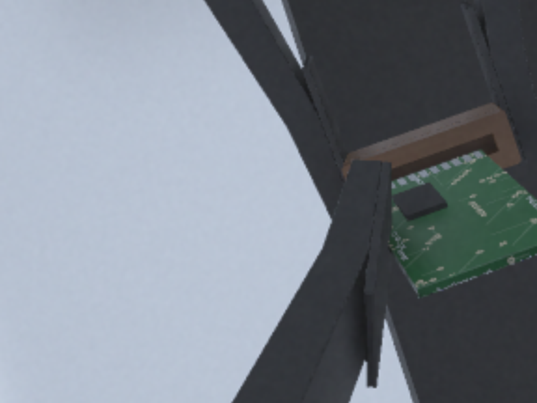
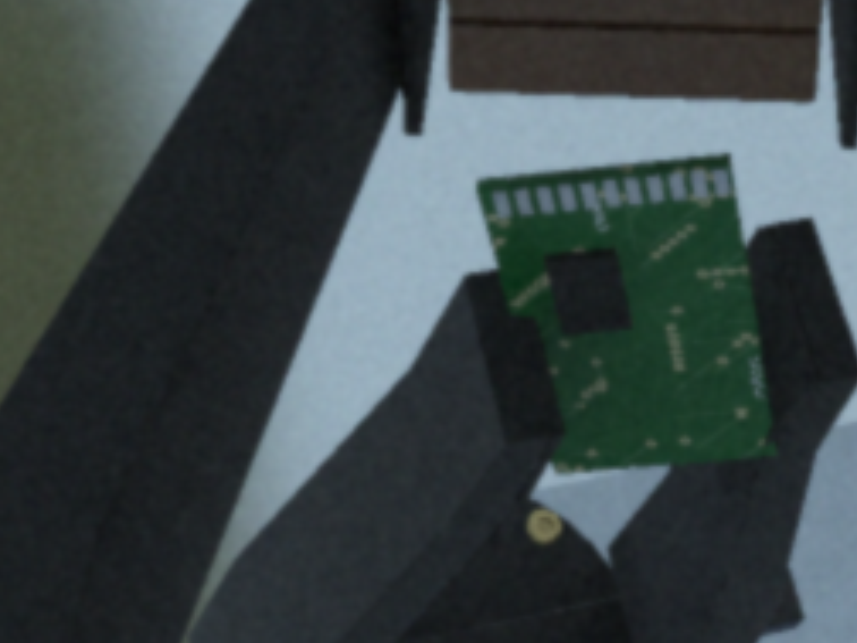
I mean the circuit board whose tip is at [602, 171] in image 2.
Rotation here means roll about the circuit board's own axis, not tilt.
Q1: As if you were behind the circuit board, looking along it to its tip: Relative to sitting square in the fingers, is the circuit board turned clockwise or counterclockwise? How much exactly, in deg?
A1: 17.4° counterclockwise
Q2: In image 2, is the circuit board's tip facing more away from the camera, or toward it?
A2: Toward
